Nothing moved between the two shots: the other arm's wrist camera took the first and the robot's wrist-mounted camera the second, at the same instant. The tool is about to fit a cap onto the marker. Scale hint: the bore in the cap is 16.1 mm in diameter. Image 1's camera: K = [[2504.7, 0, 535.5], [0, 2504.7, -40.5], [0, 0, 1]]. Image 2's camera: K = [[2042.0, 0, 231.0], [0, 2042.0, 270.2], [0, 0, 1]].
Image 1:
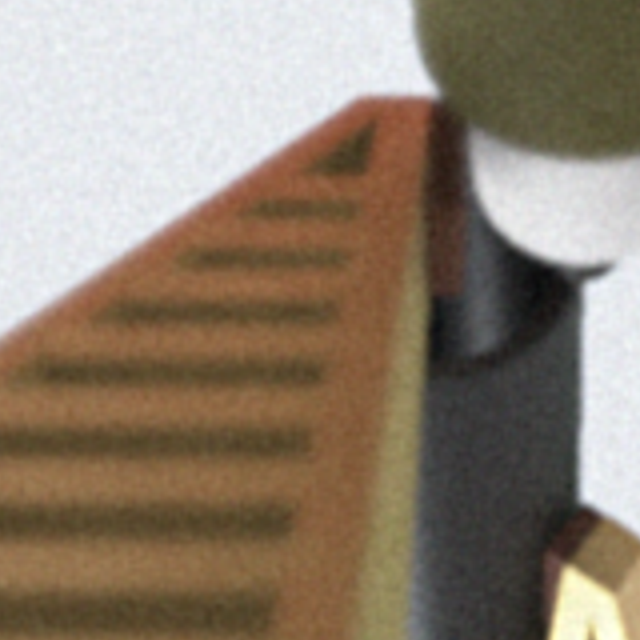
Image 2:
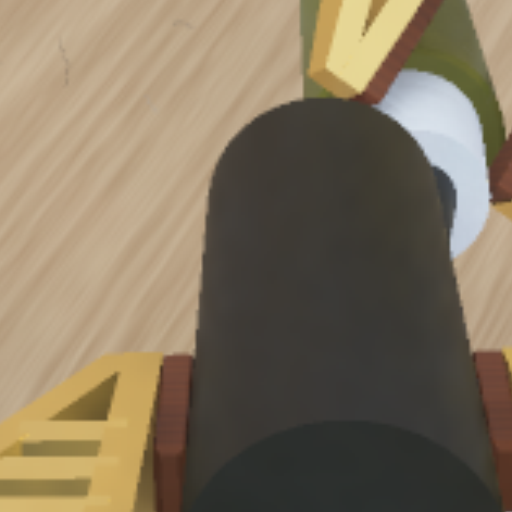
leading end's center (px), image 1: [435, 247]
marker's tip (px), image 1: [585, 251]
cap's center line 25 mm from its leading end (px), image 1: [449, 423]
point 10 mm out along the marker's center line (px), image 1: [583, 328]
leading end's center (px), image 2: [322, 205]
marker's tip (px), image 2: [423, 243]
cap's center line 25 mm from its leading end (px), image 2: [330, 331]
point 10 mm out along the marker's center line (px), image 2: [431, 290]
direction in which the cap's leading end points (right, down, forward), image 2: [0.02, -0.39, 0.92]
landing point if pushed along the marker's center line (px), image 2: [322, 195]
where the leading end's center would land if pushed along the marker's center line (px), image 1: [434, 229]
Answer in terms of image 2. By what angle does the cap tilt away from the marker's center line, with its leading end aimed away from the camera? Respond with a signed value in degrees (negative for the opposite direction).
0
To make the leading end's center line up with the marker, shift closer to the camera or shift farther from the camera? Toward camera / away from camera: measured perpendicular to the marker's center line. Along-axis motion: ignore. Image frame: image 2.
farther
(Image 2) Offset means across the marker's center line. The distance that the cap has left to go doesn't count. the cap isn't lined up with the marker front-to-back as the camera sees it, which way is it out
forward, toward the camera
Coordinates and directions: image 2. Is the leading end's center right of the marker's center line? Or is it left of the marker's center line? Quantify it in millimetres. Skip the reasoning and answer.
8 mm left
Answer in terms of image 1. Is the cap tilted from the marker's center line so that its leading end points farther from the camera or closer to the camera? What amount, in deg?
0°
